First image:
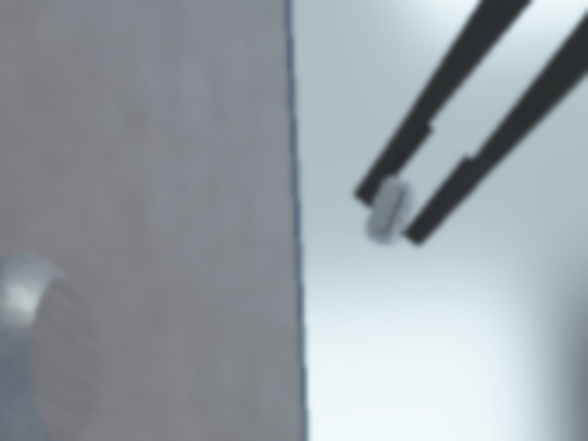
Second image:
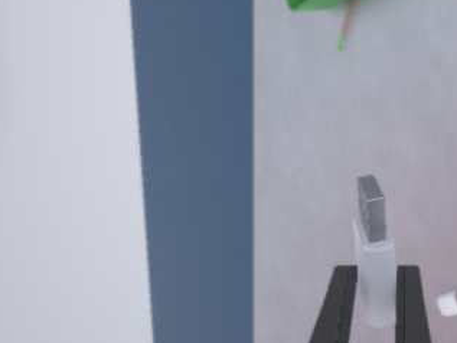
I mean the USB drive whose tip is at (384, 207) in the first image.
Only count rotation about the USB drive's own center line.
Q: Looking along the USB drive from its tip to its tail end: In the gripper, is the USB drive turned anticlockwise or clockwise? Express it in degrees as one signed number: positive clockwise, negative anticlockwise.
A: -16

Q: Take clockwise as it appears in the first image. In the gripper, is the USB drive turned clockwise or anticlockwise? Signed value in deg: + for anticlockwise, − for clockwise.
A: 16
